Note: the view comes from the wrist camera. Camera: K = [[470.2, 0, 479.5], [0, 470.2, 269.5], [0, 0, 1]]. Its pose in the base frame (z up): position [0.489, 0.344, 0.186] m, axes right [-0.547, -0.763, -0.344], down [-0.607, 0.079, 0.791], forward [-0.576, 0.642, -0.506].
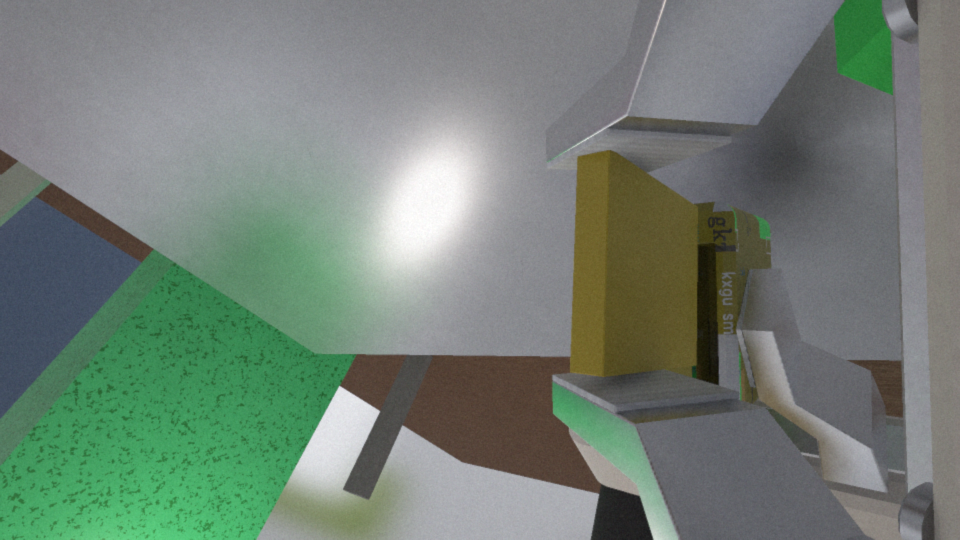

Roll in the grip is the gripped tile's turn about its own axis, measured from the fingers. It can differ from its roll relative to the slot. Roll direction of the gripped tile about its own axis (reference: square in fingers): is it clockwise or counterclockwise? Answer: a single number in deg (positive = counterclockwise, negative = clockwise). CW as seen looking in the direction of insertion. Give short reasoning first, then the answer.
Across its leading end, its midline runs from [683, 363] to [684, 208]
Square in the fingers, that would run from [682, 363] to [684, 208]
So it's rolled about 0°
=> 0

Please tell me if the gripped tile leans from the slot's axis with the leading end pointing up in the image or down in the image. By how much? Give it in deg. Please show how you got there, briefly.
Leading end at [683, 284]
30 mm back along its center line: [632, 271]
If it were straight, that would be at [636, 290]
The difference has a component of 19.1 px up in the image
At about 5.13 px/mm, that's 19.1 / 5.13 = 3.7 mm
Its back end leans asin(3.7 / 30) = 7° that way, so its leading end points down in the image
=> down, 7°

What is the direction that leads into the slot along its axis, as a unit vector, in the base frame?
[-0.79, 0.00, -0.62]

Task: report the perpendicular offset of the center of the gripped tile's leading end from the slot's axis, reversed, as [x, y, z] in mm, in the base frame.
[-5.5, -0.7, 7.0]

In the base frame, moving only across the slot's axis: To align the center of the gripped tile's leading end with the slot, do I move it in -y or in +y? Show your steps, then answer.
Move down in the image ≈ 8.8 mm, along [-0.61, -0.18, 0.77]
Move away from the camera ≈ 0.9 mm, along [-0.11, 0.98, 0.14]
y: 8.8 × -0.18 + 0.9 × 0.98 = -0.7 mm
=> -y

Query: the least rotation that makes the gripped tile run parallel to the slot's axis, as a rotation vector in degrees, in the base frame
[1, -7, -1]
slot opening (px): [703, 317]
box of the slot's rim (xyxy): [688, 242, 719, 392]
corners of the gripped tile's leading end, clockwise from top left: [671, 209], [698, 207], [696, 365], [669, 362]
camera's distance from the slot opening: 13.6 cm
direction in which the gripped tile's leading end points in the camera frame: [0.66, 0.11, 0.74]
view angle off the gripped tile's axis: 19°
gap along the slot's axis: 11.7 mm
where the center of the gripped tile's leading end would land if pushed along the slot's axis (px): [697, 283]
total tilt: 7°
